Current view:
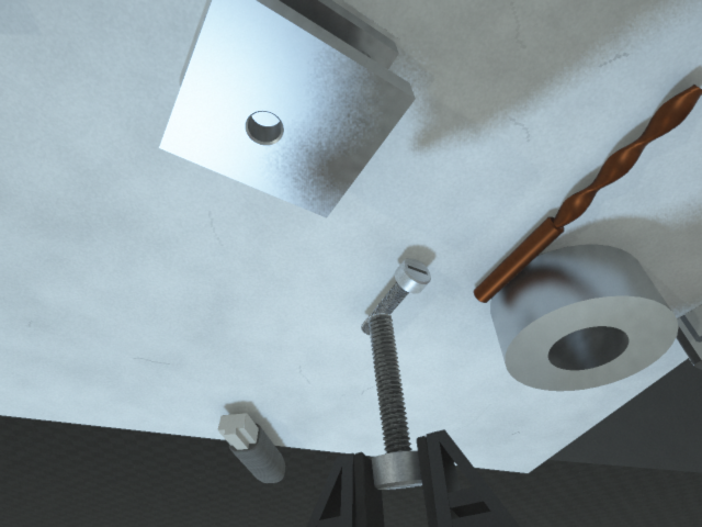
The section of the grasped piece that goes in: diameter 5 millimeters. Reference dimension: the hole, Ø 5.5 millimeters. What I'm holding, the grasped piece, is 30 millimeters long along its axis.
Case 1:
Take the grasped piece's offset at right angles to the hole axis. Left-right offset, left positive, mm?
-19 mm

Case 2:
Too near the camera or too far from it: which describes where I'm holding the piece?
Too far from it.

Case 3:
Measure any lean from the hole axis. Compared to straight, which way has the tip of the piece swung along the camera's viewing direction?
Toward the camera
